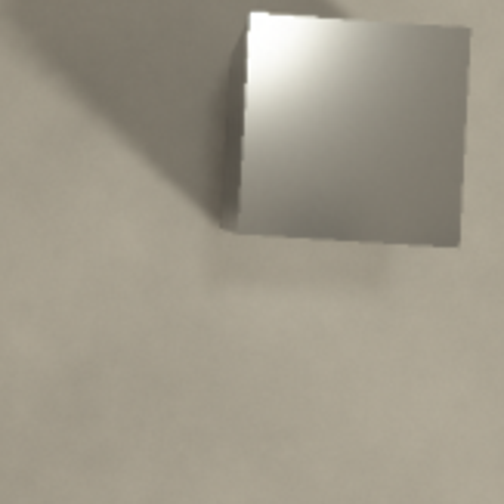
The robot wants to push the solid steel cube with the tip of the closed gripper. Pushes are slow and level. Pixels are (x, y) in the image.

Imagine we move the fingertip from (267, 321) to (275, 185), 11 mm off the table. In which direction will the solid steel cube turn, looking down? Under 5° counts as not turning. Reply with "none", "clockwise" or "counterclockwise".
clockwise

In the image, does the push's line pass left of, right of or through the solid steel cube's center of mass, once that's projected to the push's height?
Left of it

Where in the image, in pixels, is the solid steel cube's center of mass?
(330, 140)

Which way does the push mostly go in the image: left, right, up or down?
up
